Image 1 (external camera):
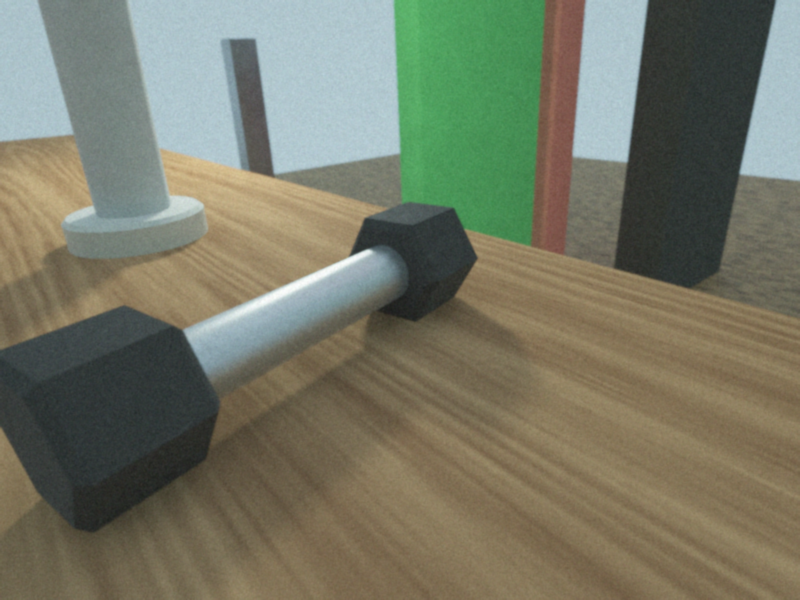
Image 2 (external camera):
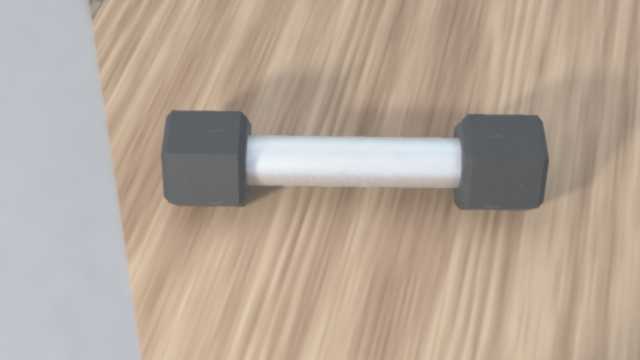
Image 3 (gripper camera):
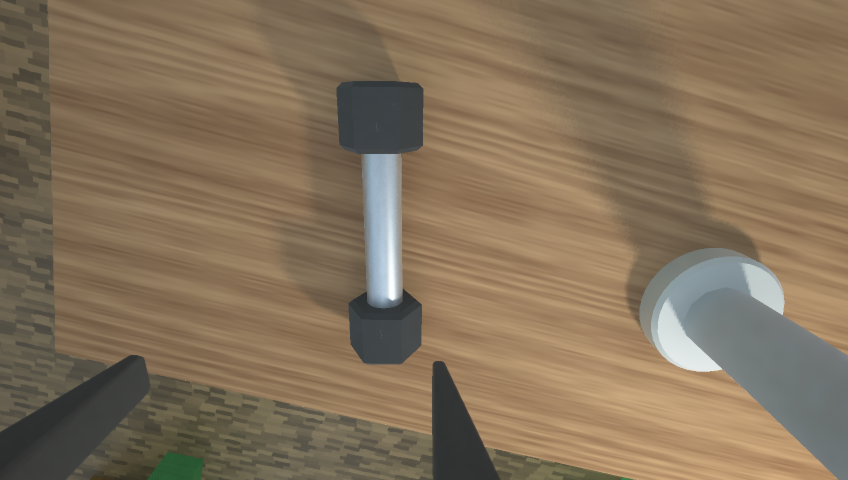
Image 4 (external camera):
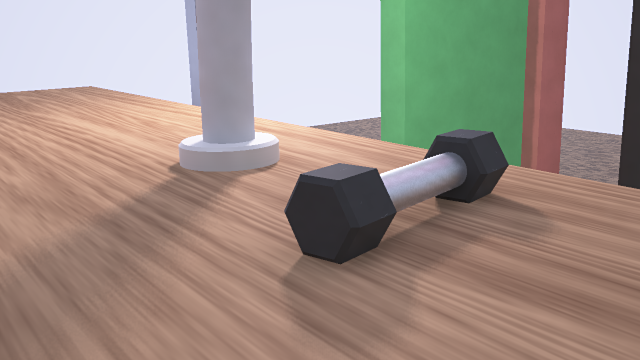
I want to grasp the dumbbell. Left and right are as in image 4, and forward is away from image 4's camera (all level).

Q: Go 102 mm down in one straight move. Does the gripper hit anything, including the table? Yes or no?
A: No
